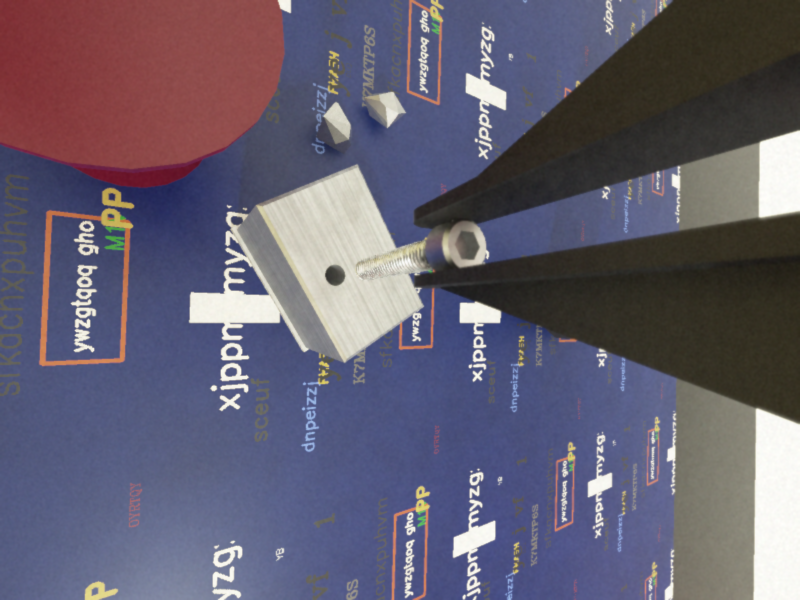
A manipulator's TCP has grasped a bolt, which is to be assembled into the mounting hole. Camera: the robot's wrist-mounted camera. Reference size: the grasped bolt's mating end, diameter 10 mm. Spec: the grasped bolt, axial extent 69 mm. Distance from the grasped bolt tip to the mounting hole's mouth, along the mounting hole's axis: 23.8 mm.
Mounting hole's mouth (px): [335, 275]
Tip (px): [364, 269]
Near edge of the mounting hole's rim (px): [325, 276]
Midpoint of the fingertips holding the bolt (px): [428, 253]
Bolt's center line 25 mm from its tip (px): [391, 263]
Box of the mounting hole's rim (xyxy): [325, 264, 345, 285]
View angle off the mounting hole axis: 22 degrees
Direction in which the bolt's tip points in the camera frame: [-0.49, 0.02, 0.87]
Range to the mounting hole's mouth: 17.8 cm
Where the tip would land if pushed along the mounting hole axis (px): [343, 273]
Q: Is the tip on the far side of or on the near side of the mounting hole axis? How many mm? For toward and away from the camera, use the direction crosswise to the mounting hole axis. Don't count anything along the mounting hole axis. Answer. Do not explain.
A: Far side, 5 mm
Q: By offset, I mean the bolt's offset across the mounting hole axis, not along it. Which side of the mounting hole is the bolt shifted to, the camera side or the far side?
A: The far side, 5 mm.
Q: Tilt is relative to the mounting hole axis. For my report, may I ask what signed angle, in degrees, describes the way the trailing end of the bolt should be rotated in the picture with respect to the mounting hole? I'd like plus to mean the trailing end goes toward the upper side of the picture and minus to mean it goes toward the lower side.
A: -2°
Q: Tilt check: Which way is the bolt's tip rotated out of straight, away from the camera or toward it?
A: The tip is rotated 2° away from the camera.
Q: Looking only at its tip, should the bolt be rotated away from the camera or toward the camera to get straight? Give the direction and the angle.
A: Toward the camera, 2°
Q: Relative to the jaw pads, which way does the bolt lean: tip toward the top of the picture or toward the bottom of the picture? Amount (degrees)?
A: 0 degrees
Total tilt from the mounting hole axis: 2 degrees
